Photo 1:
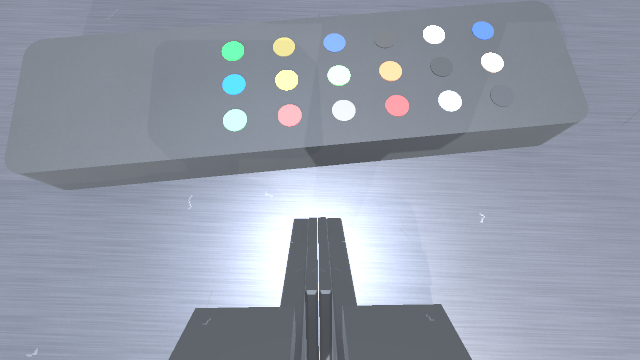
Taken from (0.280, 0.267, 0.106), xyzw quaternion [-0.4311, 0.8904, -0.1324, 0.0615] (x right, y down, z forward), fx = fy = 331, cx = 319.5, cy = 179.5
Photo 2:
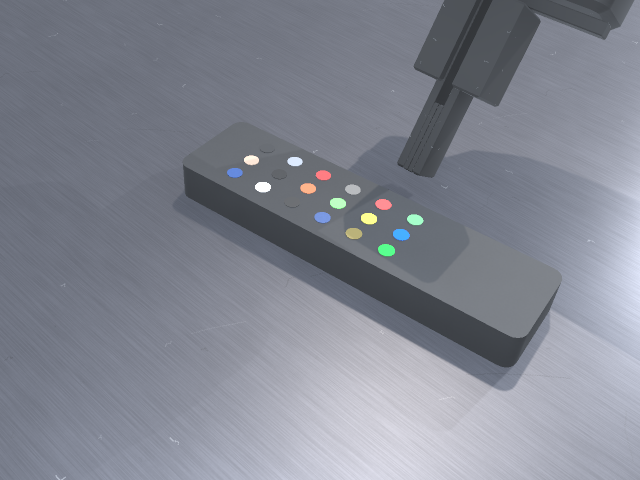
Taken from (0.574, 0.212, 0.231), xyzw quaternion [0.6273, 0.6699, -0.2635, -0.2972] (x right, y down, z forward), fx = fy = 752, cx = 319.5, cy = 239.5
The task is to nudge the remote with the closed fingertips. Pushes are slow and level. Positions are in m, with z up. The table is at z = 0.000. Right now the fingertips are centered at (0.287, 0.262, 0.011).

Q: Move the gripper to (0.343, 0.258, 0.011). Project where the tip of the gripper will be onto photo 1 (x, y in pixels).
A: (220, 100)

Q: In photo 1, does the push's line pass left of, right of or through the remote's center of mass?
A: Left of it

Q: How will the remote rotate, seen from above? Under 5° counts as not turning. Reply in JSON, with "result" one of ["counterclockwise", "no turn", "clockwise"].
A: {"result": "clockwise"}

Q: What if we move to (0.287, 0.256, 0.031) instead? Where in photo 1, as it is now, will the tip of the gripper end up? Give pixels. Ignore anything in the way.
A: (339, 223)

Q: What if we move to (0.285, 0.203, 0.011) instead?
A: (468, 132)

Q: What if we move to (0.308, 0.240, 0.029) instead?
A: (335, 120)
